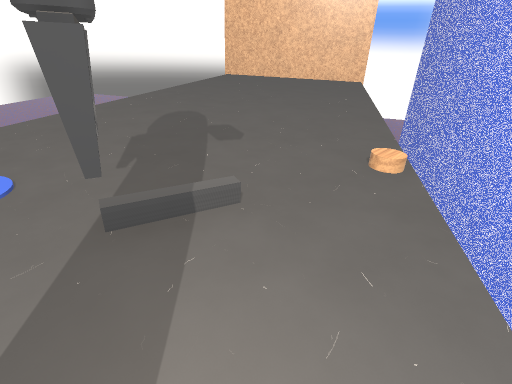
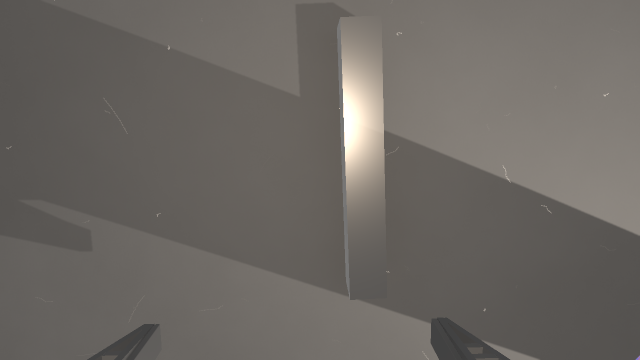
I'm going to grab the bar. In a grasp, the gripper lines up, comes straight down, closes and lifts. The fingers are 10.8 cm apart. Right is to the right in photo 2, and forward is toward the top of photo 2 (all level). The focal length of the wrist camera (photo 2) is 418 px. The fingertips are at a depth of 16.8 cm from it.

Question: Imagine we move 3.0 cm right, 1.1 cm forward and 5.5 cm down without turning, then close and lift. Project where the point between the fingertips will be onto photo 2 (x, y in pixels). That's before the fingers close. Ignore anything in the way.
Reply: (356, 260)

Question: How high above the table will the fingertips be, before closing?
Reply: 0.5 cm

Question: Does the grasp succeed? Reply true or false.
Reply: true

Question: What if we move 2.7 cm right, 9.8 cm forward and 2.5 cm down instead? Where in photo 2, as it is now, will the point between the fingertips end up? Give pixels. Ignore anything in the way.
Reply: (361, 89)

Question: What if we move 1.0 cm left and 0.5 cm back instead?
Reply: (273, 344)

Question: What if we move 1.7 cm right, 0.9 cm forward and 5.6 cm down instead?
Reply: (332, 264)

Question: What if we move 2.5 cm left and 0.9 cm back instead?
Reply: (235, 356)

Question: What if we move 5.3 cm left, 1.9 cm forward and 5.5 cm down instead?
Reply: (198, 247)

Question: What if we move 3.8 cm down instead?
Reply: (299, 293)
